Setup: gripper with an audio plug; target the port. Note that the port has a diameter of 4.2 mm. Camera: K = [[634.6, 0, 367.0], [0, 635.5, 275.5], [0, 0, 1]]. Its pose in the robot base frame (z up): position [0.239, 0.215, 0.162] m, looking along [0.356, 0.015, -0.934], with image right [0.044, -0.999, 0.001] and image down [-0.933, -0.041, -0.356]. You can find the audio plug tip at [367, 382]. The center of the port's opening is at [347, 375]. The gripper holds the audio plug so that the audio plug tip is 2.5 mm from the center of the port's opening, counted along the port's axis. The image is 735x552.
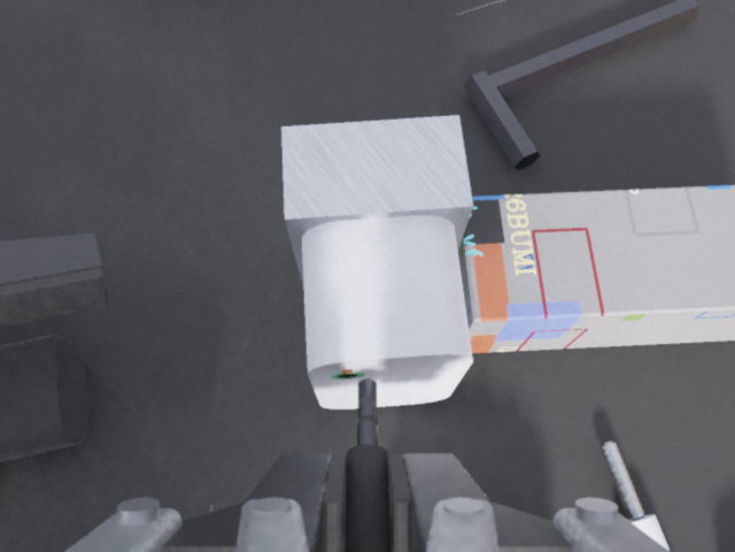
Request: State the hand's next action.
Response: Swing the audio plug's back end 4.2° to the right and 20.4° away from the viewer, pivoting on its tip. Shift the audio plug 3.6 mm to the left and 5.0 mm away from the viewer. Then push it straight in.
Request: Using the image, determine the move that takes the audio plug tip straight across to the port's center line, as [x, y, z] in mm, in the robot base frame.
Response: [-0.4, 3.6, -5.0]
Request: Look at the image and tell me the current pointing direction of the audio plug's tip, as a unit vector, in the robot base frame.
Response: [0.94, 0.04, -0.35]
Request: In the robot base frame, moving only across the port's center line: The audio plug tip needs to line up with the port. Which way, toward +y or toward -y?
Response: +y
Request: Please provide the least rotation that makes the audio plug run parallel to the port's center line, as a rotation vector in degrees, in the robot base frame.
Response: [2, -20, 4]
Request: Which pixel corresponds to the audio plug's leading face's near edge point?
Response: [367, 378]
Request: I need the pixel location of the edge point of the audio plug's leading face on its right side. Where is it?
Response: [374, 381]
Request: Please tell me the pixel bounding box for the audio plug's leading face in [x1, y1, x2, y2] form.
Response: [360, 378, 374, 385]
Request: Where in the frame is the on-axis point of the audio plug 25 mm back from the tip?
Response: [367, 519]
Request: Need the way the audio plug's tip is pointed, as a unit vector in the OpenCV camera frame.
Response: [0.00, -0.75, 0.66]
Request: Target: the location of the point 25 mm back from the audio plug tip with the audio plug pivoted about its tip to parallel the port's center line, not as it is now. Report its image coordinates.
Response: [378, 529]
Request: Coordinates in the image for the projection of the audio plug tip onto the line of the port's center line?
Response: [348, 388]
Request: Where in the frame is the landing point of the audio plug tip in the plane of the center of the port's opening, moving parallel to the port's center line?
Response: [366, 368]
